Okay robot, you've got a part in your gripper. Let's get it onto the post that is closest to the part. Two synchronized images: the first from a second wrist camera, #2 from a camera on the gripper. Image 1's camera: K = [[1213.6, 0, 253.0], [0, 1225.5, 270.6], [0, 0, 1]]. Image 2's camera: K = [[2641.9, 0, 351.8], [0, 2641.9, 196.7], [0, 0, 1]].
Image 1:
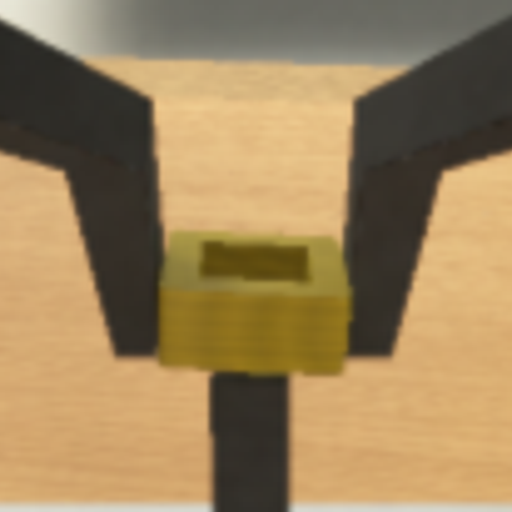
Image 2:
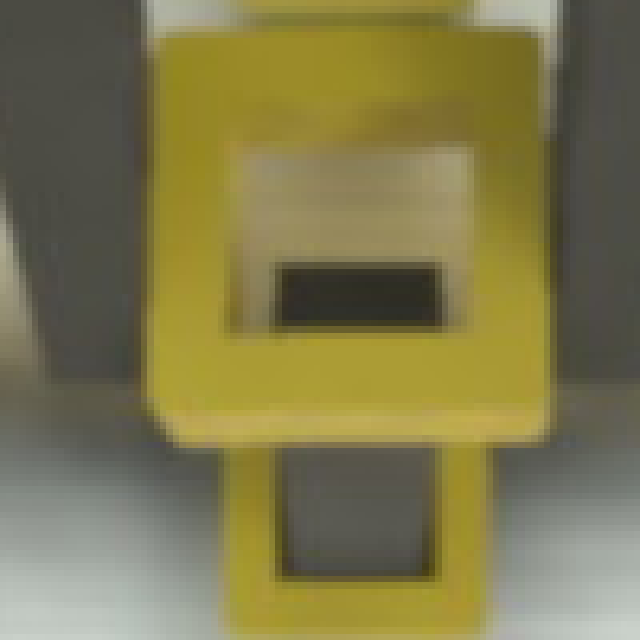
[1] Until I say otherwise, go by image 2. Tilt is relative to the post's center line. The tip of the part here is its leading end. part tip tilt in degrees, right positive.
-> 3
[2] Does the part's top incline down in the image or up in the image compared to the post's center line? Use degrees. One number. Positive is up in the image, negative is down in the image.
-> 1
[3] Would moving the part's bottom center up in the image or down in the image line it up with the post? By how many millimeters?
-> down, 2.9 mm
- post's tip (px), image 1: [250, 366]
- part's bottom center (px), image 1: [251, 337]
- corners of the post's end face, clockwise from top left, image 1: [212, 351], [289, 351], [291, 383], [209, 383]
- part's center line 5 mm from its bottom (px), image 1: [254, 285]
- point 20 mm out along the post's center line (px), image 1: [250, 158]
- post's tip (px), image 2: [358, 346]
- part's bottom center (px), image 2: [356, 259]
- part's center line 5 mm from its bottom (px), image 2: [350, 229]
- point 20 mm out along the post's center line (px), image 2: [359, 234]
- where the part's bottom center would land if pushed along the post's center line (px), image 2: [356, 281]
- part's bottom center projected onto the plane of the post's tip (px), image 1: [251, 379]
